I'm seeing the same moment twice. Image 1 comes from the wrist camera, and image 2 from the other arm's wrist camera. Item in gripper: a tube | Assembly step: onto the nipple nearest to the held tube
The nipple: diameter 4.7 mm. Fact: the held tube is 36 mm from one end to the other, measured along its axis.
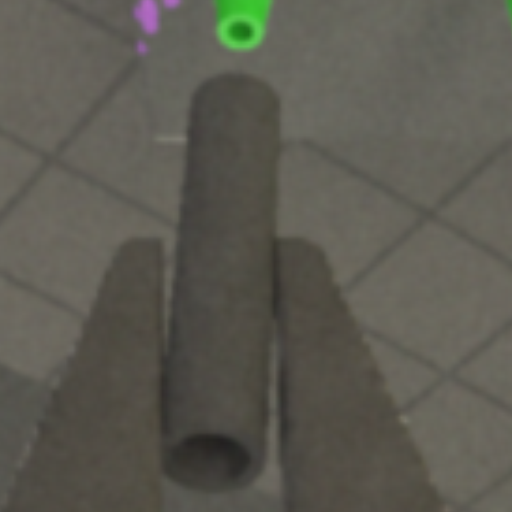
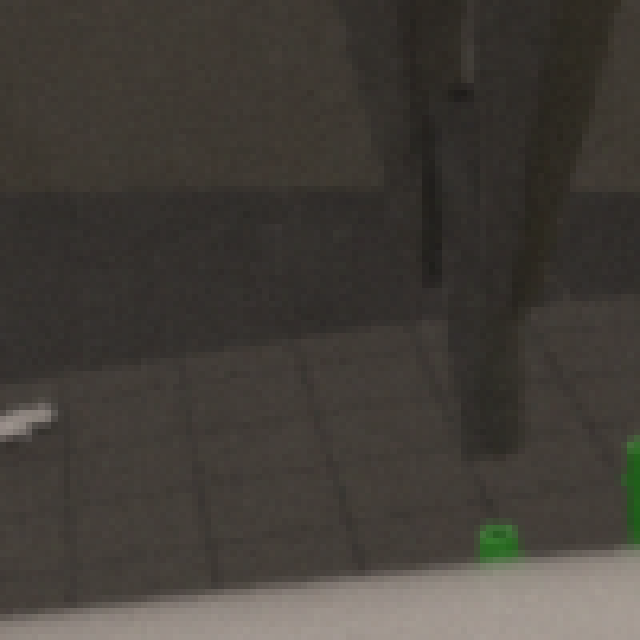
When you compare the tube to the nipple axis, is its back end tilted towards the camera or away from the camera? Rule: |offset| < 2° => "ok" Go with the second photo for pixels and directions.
ok
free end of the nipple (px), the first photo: (240, 31)
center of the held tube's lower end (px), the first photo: (235, 105)
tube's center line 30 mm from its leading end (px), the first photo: (216, 388)
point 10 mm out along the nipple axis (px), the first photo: (235, 107)
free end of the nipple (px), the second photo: (497, 532)
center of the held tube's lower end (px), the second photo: (492, 443)
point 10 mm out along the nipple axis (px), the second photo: (491, 443)
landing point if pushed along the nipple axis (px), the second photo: (498, 532)
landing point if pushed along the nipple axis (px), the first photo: (240, 30)

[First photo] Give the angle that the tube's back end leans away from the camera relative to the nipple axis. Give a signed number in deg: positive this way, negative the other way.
0
